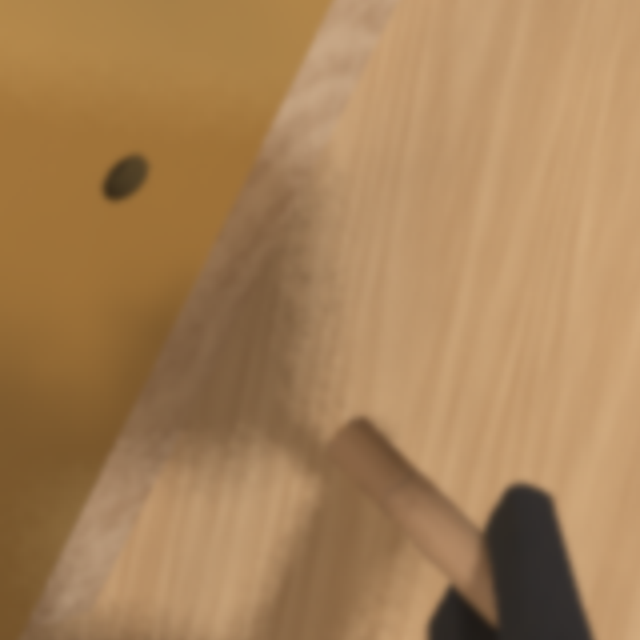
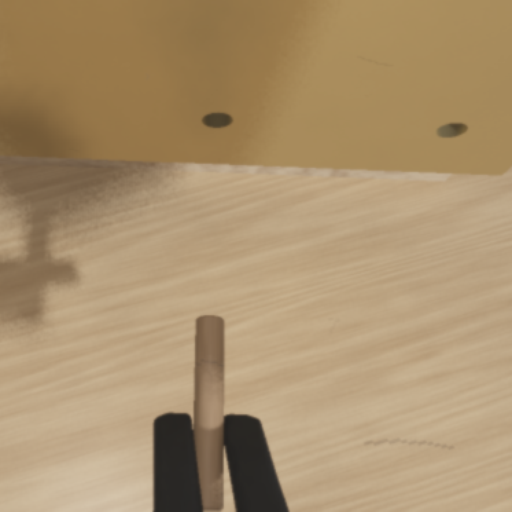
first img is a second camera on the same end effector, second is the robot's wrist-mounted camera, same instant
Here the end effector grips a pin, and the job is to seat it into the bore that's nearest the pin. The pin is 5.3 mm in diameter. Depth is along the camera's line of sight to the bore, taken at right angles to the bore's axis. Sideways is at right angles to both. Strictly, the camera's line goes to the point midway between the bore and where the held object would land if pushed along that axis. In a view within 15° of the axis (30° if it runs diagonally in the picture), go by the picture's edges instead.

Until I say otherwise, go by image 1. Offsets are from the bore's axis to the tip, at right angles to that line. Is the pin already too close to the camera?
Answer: Yes

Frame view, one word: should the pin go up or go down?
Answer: up
